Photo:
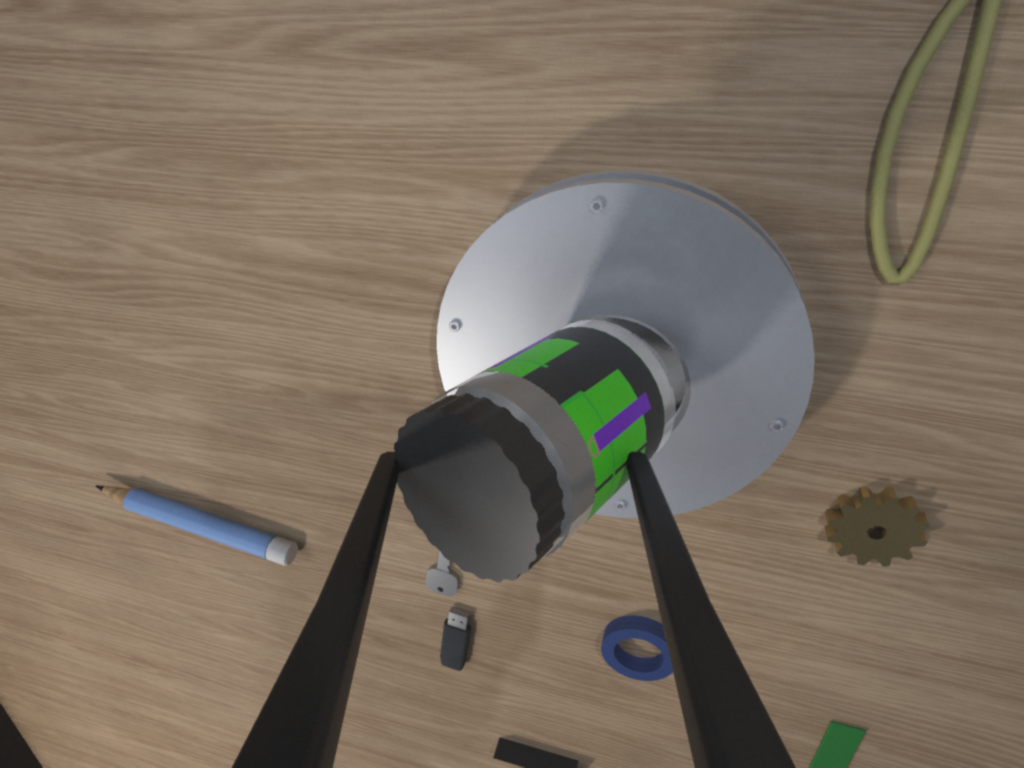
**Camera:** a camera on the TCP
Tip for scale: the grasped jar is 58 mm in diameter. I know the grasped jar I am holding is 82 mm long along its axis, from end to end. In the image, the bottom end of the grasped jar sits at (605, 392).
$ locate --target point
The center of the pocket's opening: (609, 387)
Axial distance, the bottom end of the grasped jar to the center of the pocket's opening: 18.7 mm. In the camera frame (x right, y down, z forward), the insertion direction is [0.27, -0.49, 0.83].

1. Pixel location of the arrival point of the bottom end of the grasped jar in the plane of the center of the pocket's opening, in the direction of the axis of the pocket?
(612, 369)
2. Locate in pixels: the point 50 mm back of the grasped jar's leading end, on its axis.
(526, 450)
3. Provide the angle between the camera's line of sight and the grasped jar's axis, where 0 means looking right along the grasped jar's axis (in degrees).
38°
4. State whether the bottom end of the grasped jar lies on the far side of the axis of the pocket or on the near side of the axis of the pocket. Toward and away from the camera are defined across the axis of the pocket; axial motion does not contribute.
near side
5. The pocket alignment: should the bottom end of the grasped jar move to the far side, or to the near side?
far side
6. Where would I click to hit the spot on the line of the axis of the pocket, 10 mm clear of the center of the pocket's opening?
(606, 399)
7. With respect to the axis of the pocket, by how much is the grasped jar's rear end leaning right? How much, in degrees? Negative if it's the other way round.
-22
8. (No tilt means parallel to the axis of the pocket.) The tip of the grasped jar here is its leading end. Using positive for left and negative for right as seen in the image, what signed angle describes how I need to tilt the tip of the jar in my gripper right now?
22°
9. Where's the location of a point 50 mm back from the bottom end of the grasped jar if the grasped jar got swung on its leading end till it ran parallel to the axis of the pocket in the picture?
(580, 471)
